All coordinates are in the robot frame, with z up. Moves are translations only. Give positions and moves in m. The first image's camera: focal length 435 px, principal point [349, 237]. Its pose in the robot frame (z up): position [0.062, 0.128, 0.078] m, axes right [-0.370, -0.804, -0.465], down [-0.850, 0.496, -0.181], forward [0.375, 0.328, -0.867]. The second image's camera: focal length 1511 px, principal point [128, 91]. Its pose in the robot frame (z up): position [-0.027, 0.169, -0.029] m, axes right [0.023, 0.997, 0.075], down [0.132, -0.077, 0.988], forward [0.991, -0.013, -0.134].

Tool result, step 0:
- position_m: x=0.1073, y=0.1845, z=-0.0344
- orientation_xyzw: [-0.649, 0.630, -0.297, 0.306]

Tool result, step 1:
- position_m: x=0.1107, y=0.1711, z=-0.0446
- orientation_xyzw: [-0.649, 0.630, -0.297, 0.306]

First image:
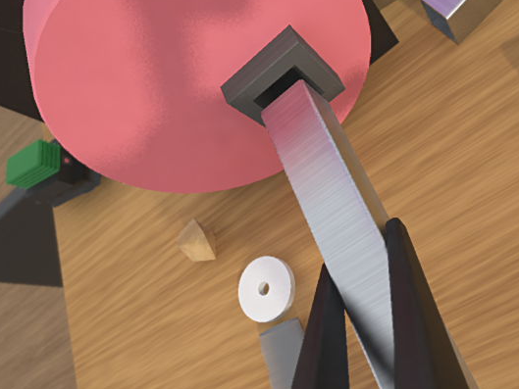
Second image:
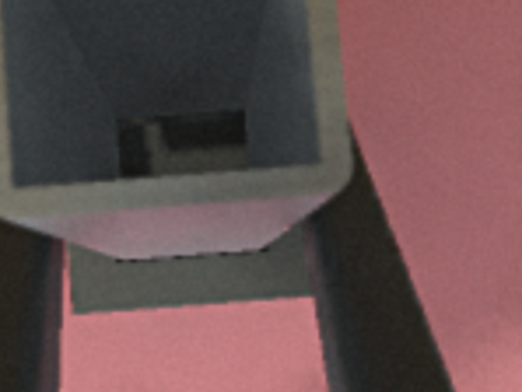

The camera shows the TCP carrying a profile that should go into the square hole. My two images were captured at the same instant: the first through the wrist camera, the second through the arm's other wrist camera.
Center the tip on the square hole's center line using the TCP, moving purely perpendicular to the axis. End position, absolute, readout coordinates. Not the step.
x=0.1107, y=0.1711, z=-0.0446

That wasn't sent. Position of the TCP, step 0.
x=0.1073, y=0.1845, z=-0.0344
